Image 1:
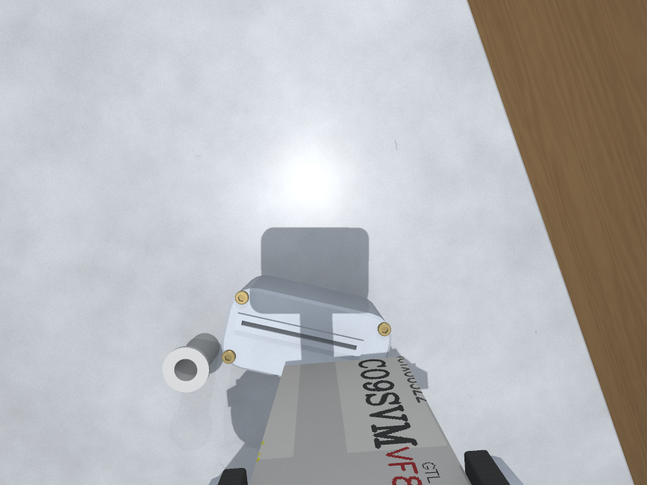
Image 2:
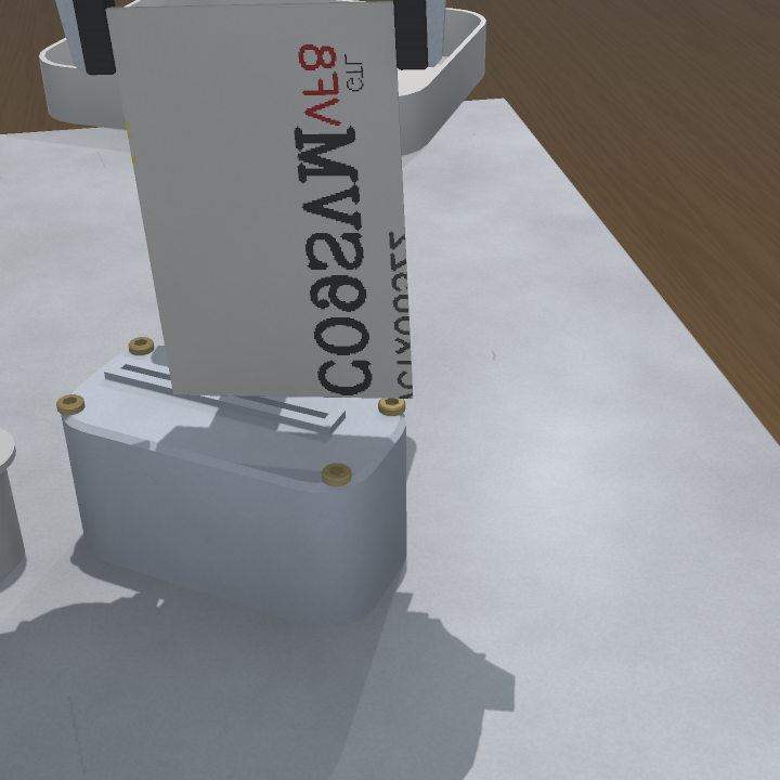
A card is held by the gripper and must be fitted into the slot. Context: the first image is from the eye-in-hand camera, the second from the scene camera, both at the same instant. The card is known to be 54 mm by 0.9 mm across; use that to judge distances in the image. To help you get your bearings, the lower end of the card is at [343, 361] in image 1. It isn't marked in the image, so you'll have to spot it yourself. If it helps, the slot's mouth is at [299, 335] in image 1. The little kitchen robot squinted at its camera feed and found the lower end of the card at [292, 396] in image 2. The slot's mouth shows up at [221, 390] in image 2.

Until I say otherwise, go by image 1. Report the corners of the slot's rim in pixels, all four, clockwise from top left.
[242, 320], [356, 345], [355, 350], [241, 325]

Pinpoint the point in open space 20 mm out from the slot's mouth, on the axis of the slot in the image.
[297, 351]

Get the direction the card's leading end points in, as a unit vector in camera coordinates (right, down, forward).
[0.01, -0.07, 1.00]

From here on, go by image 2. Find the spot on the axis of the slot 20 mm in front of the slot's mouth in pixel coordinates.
[213, 315]

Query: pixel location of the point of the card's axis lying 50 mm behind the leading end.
[268, 186]

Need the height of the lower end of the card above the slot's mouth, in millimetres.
7 mm

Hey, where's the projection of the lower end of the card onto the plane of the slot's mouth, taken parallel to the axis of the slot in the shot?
[293, 422]

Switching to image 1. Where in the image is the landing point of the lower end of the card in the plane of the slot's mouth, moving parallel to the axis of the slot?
[342, 355]

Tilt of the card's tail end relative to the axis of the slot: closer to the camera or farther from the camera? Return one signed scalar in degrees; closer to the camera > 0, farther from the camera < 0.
0

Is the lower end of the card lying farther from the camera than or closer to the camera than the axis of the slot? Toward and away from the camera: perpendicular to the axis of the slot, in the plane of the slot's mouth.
farther

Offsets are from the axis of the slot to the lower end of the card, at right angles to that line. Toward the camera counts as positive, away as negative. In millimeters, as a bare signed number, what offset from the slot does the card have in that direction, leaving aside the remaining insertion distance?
-11

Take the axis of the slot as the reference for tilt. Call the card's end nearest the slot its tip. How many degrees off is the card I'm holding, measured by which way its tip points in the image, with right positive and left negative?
2°

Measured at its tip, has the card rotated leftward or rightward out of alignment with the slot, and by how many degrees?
Rightward, 2°

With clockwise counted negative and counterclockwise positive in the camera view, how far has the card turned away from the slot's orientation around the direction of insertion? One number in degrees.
+18°
